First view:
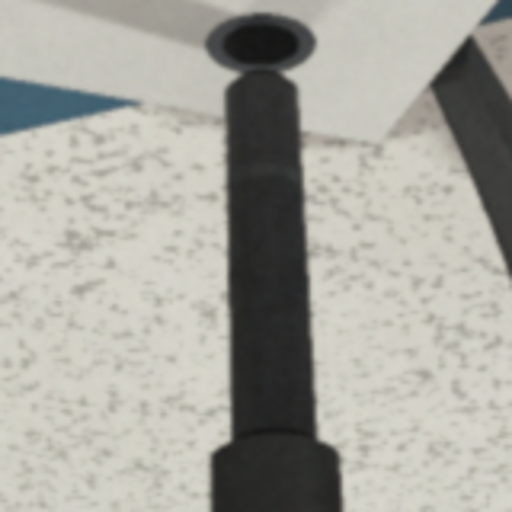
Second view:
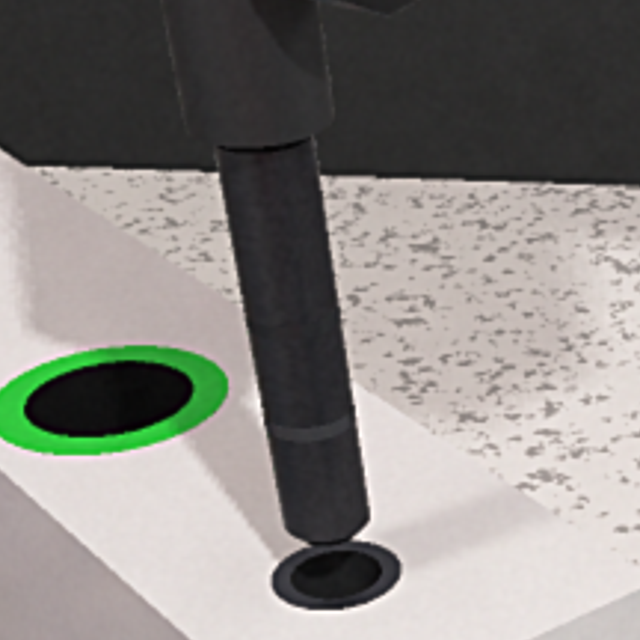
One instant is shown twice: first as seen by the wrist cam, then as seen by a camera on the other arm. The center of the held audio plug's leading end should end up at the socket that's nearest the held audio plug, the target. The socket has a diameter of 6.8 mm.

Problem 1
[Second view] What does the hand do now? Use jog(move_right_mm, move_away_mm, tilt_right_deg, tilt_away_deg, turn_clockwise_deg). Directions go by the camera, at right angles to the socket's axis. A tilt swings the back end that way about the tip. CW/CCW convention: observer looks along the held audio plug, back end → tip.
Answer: jog(0.0, -0.1, 0, 0, 0)
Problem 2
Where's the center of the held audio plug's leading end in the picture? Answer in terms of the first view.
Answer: [261, 83]
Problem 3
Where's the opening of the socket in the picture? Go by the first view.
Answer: [260, 44]
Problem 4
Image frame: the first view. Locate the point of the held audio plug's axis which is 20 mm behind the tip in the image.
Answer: [269, 318]
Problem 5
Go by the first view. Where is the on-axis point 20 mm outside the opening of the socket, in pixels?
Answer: [269, 270]
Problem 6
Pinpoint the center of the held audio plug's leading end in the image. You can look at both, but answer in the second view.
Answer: [328, 530]
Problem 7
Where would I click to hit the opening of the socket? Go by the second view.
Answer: [336, 574]
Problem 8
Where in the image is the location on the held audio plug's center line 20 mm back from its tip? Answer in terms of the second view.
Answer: [285, 270]
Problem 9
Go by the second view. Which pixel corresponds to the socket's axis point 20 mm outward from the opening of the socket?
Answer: [294, 324]
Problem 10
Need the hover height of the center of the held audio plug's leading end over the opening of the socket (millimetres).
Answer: 3.8
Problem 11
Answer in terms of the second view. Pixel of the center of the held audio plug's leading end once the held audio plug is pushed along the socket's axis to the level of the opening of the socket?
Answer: [336, 574]
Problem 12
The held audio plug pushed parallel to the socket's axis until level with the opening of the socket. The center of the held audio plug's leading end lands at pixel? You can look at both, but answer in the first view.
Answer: [259, 44]
